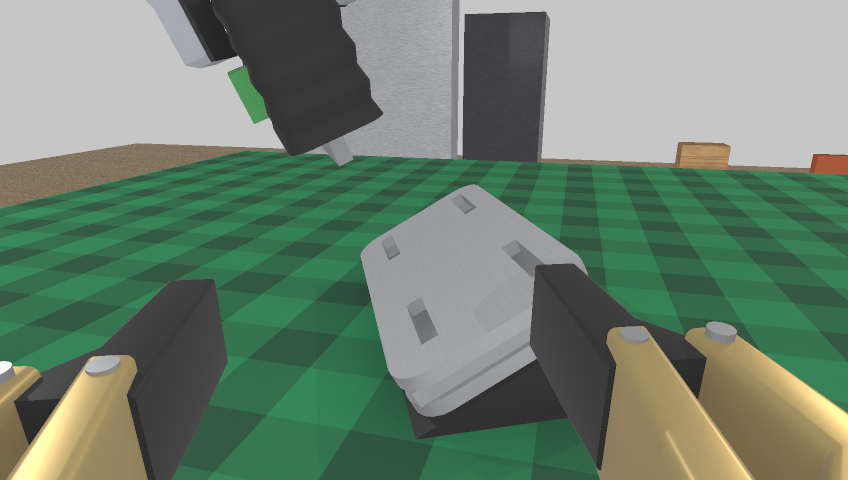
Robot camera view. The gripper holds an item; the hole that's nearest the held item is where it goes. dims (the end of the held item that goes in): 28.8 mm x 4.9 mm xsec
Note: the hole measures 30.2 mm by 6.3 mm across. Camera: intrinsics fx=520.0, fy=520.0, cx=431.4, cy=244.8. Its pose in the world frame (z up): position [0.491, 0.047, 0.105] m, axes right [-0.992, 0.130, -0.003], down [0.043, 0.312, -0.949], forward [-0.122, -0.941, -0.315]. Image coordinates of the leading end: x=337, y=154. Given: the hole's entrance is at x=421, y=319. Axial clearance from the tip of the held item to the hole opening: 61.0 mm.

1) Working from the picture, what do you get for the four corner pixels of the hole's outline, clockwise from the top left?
x=406, y=305, x=420, y=296, x=438, y=334, x=421, y=344

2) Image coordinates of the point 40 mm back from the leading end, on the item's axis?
x=279, y=29

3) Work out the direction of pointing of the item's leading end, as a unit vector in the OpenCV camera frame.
[0.34, 0.82, 0.46]

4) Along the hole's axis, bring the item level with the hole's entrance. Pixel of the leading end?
x=427, y=296

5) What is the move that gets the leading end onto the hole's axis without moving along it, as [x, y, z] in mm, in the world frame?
[3.8, 12.5, -2.6]

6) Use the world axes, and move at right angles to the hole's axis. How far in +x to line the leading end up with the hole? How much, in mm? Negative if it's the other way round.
3.8

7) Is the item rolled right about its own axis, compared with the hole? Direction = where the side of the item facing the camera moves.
yes

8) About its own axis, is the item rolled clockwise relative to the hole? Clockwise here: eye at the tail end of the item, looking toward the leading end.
no

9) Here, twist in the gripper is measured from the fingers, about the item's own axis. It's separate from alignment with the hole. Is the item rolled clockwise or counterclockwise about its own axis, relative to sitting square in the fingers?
counterclockwise

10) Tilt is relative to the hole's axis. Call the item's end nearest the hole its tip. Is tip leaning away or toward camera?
away

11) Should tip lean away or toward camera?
toward

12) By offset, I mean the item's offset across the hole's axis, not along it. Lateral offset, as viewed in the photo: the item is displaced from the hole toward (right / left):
Right

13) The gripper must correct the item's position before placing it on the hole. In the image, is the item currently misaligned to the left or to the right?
To the right

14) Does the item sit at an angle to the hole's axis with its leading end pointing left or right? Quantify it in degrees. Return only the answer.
left, 7°

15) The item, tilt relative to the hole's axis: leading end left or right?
left

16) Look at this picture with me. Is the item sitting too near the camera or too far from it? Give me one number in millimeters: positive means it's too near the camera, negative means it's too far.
-11.8 mm

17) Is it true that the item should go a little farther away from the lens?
No

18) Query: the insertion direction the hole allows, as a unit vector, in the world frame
[-0.48, -0.04, -0.87]

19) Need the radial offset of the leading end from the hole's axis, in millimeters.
13.3 mm
